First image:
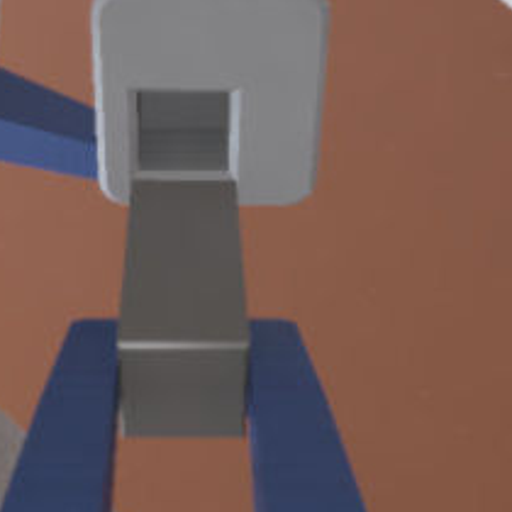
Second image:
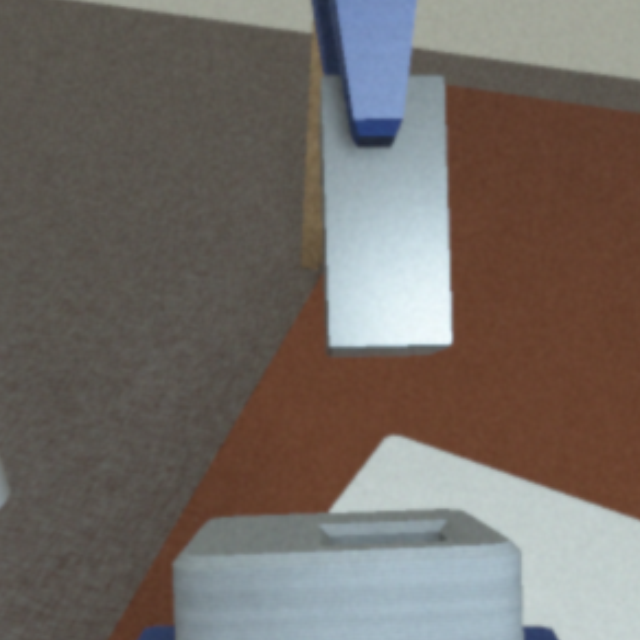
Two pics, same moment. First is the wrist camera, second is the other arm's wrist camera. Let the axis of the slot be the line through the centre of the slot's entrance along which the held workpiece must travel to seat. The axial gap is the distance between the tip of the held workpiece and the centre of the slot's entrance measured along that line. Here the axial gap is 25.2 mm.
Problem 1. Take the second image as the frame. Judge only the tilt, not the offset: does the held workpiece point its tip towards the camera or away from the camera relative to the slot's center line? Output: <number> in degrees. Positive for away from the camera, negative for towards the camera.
0
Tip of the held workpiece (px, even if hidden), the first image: [183, 220]
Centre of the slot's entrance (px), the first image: [183, 136]
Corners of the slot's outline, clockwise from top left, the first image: [136, 96], [231, 96], [229, 175], [138, 175]
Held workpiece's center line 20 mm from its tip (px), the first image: [183, 307]
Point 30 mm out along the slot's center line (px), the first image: [183, 239]
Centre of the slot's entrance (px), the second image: [389, 531]
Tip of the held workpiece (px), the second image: [384, 353]
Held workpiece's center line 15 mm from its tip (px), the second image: [381, 246]
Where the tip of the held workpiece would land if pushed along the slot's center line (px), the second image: [389, 531]
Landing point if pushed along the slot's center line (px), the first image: [183, 136]
